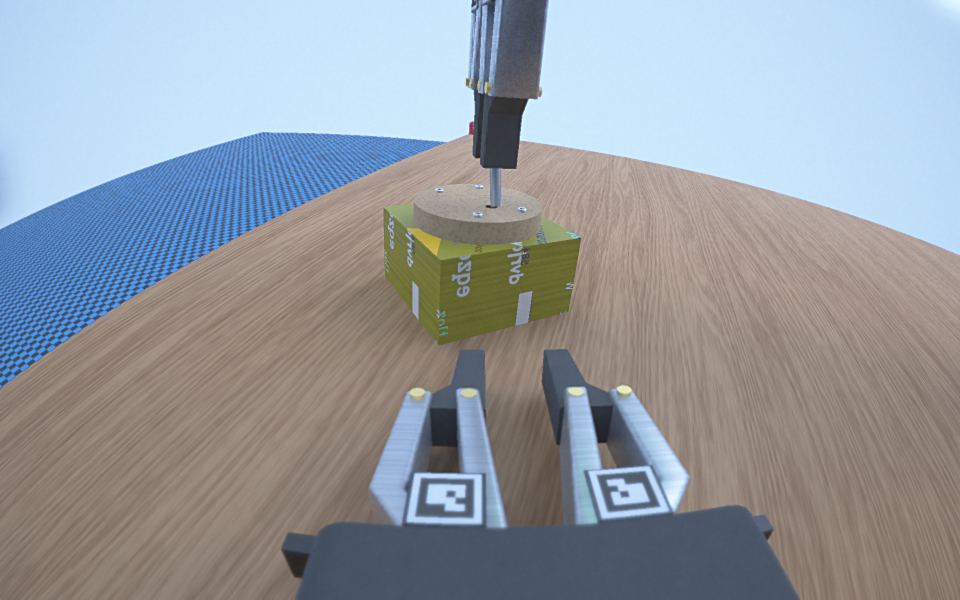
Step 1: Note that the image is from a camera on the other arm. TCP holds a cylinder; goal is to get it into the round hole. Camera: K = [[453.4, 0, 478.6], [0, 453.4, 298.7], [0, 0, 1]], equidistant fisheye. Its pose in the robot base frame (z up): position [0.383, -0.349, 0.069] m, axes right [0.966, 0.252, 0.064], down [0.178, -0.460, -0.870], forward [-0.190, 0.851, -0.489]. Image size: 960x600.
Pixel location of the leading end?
(496, 205)
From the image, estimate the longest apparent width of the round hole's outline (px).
12
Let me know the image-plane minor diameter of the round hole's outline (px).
4
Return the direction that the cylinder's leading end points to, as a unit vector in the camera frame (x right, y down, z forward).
[0.04, 0.93, 0.37]
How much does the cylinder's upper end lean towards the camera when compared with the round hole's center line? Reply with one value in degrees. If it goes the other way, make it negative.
-7
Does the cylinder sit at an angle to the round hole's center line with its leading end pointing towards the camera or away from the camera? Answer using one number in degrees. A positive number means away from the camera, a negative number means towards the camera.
-7
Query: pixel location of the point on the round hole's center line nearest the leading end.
(491, 205)
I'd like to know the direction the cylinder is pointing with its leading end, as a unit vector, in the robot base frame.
[0.13, -0.10, -0.99]
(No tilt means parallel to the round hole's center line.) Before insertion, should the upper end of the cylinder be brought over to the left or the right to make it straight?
right
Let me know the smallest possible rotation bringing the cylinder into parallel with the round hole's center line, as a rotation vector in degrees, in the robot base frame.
[6, 7, 0]
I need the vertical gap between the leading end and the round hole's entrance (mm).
0.6
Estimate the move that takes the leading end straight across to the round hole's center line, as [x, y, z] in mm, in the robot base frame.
[-2.0, -0.9, 0.0]
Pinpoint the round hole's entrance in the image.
(491, 206)
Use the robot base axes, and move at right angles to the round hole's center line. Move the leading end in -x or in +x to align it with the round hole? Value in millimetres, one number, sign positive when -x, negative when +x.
2.0
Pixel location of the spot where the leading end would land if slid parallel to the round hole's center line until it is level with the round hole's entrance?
(496, 206)
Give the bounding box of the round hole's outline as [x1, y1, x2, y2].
[485, 204, 497, 208]
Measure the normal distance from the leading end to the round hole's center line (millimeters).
2.2
